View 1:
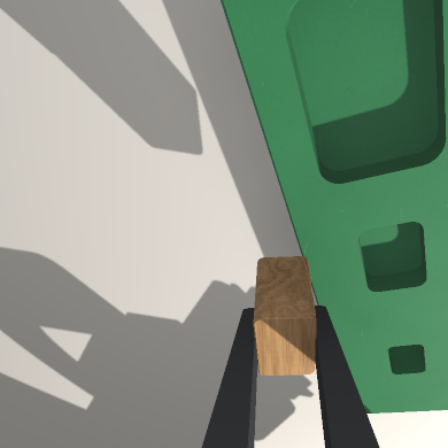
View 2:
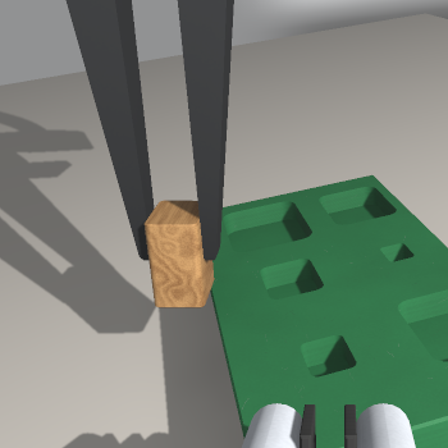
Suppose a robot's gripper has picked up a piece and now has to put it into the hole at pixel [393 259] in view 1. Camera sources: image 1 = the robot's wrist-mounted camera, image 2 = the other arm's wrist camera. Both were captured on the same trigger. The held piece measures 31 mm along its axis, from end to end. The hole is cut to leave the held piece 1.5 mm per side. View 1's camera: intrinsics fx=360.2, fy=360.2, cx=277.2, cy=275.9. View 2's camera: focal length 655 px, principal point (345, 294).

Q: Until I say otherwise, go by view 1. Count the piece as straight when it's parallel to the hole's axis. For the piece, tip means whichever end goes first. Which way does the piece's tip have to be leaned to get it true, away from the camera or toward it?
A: Toward
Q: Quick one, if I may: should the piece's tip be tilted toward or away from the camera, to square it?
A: Toward
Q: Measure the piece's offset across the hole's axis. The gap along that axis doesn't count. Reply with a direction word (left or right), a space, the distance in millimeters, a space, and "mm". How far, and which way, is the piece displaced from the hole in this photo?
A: left 38.7 mm
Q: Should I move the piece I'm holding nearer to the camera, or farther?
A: I should move it nearer.
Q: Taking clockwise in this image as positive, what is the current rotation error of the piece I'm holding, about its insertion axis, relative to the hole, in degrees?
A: +15°
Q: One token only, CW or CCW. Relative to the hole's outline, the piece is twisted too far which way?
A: CW
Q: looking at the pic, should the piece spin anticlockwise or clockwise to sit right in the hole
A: anticlockwise
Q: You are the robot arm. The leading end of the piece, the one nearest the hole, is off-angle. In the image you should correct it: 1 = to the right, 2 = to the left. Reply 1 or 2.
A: 1
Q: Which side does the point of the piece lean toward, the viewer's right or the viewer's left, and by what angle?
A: The viewer's left, 8°
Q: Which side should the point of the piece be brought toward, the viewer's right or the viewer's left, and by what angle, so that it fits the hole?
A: The viewer's right, 8°
